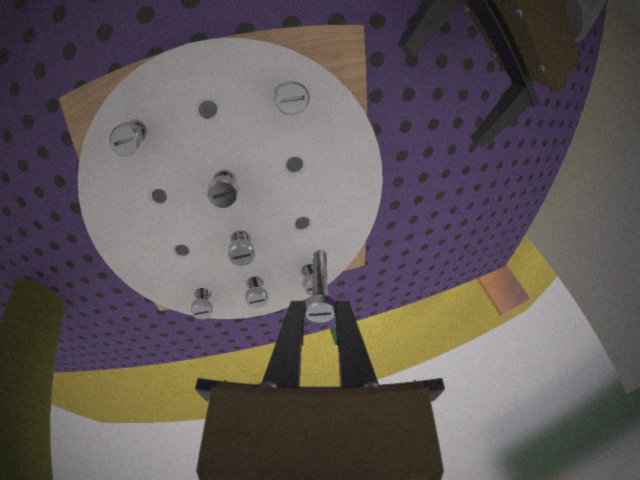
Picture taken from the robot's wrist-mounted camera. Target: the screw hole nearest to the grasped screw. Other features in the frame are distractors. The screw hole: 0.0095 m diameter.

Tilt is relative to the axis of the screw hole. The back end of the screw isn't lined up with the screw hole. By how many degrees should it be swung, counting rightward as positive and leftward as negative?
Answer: +14°
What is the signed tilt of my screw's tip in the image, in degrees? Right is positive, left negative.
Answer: 14°
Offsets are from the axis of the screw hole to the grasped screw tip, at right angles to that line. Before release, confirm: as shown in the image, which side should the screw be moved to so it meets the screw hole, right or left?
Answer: Left
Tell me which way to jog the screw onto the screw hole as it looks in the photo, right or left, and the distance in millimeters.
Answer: Left, 2.8 millimeters
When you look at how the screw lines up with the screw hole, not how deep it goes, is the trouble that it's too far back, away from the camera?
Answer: Yes
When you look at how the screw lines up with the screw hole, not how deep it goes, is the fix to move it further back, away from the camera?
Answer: No
